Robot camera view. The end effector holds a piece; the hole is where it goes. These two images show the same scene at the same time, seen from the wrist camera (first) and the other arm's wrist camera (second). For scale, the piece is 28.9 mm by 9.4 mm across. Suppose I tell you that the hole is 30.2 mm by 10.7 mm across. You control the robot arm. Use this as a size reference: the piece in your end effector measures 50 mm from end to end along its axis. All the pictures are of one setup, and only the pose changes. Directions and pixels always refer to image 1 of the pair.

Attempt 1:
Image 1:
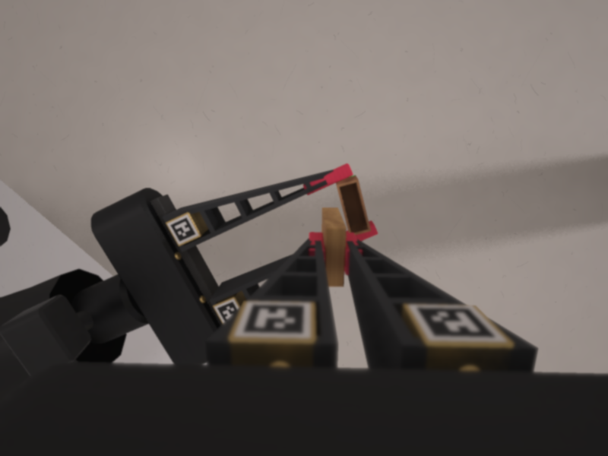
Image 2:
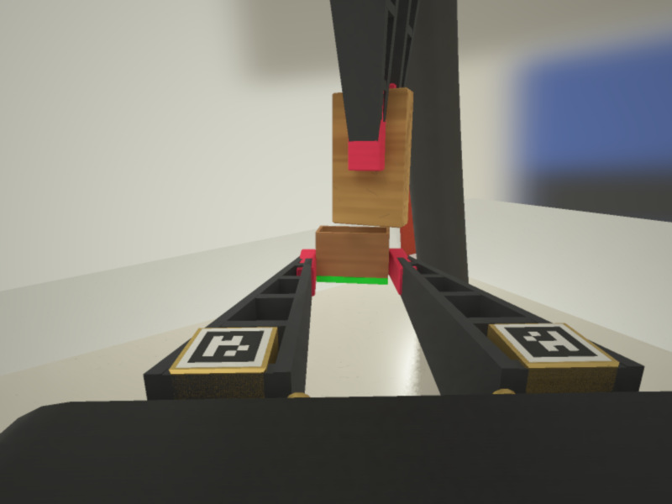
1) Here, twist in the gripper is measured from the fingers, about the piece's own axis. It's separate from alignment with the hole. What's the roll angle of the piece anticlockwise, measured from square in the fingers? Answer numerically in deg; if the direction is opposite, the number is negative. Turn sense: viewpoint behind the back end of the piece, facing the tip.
0

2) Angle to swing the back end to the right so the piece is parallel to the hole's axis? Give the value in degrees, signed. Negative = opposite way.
-3

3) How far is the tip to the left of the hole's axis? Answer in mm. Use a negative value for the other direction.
14.7

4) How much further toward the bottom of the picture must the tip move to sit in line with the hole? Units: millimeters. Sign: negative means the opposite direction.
-12.6
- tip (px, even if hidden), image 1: (329, 231)

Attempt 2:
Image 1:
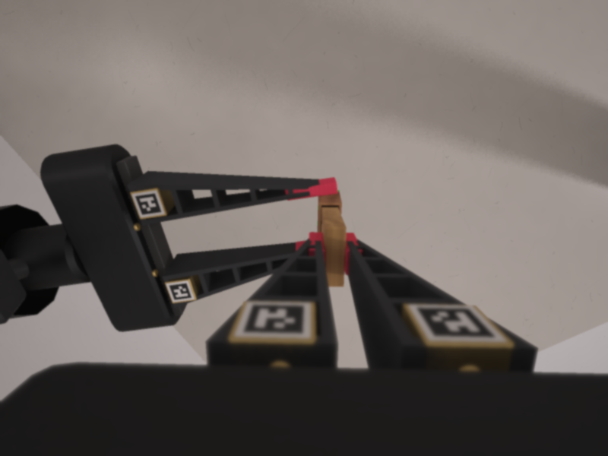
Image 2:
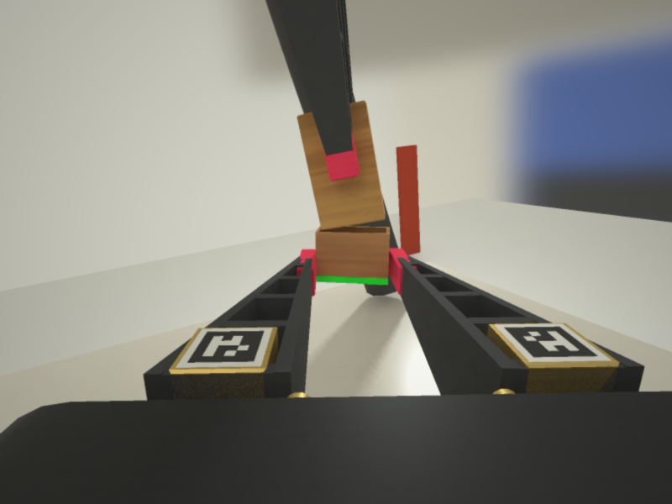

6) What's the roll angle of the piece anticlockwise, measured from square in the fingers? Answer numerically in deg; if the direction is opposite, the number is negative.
0

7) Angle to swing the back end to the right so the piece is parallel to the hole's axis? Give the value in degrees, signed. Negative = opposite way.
-1

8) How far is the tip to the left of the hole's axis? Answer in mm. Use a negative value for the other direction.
0.3

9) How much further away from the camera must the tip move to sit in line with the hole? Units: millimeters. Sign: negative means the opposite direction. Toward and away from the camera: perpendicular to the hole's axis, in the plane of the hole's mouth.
-0.3
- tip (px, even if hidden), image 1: (329, 231)
